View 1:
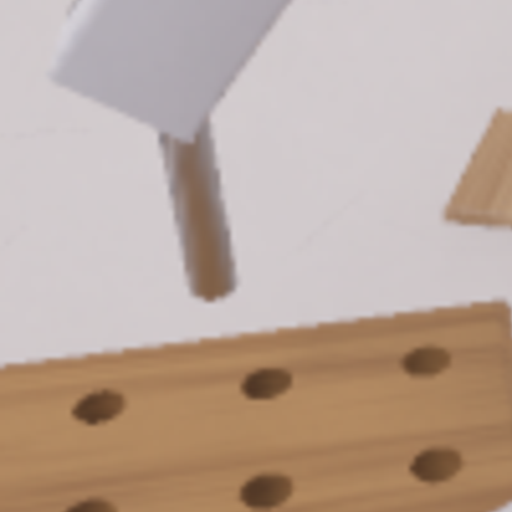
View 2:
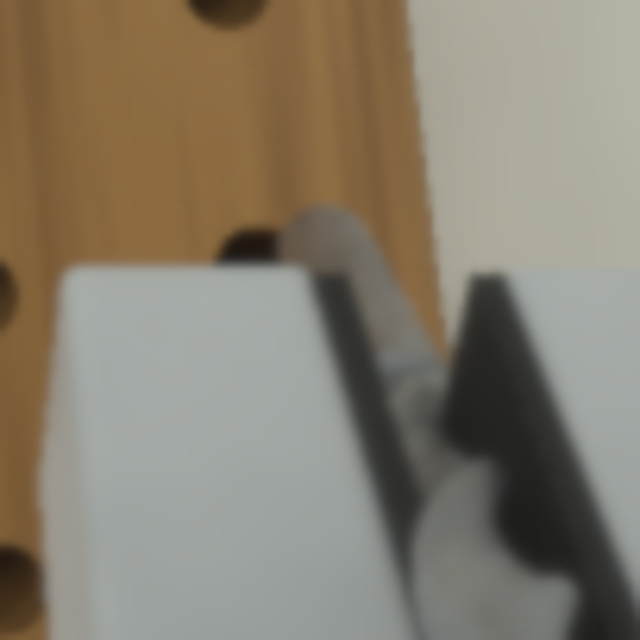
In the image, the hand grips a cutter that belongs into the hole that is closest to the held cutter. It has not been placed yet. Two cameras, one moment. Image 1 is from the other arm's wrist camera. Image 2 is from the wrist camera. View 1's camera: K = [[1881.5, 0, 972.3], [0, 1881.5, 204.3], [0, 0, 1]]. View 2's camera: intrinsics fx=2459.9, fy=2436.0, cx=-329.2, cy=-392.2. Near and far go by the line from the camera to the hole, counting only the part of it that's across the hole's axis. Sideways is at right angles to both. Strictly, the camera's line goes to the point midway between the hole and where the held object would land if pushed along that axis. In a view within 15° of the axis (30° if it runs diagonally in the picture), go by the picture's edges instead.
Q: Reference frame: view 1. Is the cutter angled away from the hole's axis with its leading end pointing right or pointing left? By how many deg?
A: 1.5° left
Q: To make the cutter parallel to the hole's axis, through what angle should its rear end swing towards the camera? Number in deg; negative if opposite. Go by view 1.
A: -10.0
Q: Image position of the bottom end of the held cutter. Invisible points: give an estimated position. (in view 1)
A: (213, 286)
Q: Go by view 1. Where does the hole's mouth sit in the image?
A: (266, 383)
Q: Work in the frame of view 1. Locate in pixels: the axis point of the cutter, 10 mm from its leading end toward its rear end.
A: (200, 216)
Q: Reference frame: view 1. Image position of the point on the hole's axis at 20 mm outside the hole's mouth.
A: (233, 228)
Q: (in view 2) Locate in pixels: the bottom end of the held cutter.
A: (325, 248)
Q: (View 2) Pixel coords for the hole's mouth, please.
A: (258, 271)
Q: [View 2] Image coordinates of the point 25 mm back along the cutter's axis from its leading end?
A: (385, 375)
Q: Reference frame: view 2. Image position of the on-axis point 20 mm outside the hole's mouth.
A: (357, 336)
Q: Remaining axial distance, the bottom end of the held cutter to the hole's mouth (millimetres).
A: 12.7 mm
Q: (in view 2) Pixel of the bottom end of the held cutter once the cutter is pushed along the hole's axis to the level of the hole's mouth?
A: (264, 215)
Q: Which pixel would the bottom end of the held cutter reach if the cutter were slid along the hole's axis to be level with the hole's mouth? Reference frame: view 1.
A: (235, 383)
